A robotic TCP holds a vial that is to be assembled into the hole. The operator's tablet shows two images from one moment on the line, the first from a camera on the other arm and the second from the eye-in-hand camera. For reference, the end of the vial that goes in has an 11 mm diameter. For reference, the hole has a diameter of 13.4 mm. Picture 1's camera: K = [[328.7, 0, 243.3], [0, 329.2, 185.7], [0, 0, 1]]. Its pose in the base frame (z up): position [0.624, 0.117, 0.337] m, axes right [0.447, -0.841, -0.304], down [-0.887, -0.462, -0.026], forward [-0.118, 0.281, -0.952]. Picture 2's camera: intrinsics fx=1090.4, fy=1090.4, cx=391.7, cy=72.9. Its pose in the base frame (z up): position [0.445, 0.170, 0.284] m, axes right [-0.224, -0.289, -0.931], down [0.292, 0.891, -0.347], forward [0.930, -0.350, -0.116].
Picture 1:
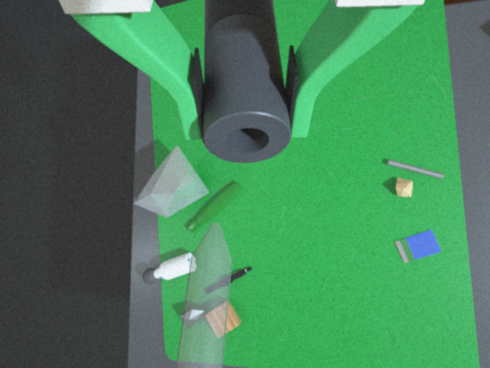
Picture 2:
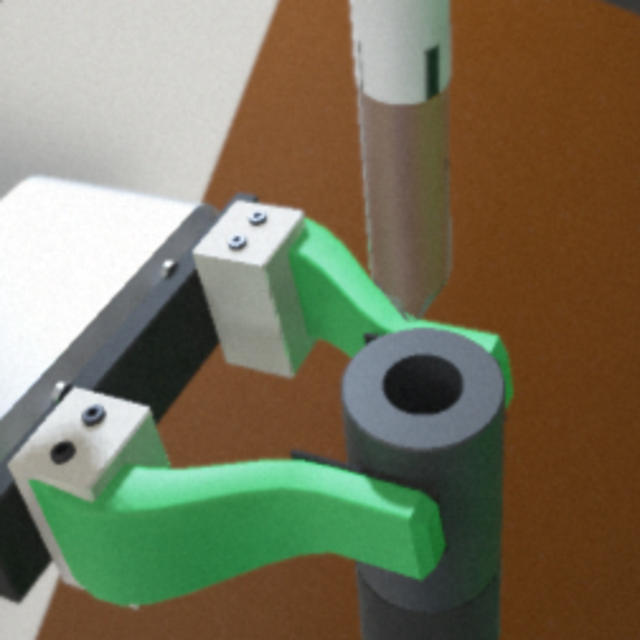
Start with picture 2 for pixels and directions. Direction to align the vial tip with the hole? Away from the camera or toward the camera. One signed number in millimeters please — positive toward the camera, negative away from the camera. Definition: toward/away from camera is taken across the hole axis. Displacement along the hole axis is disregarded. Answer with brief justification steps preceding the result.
Picture 2: leading end at [411, 315], hole at [423, 384]
Picture 1: leading end at [215, 224], hole at [247, 141]
Let g be the gap along the axis, d the offset away from picture 2's camera, and s the offset to the right in picture 2
s ≈ -1.3 mm
In picture 2 it looks 9.5 mm out along the axis: 0.69 g + 0.73 d = 9.5
In picture 1 it looks 22.5 mm out along the axis: 0.82 g - 0.22 d + 0.52 s = 22.5
Solving: g = 25.3 mm, d = -10.9 mm
Final answer: -10.9

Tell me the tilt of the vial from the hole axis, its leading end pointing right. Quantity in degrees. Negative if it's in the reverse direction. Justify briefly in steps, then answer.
Leading end at [411, 315]
50 mm back along its center line: [401, 33]
If it were straight, that would be at [400, 3]
The difference has a component of 0.2 px right
At about 8.51 px/mm, that's 0.2 / 8.51 = 0.0 mm
Its tail end leans asin(0.0 / 50) = 0° that way
Final answer: 0

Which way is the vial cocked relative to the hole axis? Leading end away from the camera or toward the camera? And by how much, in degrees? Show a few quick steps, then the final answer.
If it were straight, the vial would be seen about 47° from end-on
It's seen about 39° from end-on
Its tail end leans 47 - 39 = 8° toward the camera, so its leading end points away from the camera
Final answer: Away, 8°
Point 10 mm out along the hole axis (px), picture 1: [249, 169]
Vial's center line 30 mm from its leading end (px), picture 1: [202, 342]
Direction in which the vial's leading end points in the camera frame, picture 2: [0.03, 0.78, 0.62]
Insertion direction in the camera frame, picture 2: [0.04, 0.86, 0.51]
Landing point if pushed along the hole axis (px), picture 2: [416, 436]
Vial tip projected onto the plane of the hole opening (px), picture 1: [214, 148]
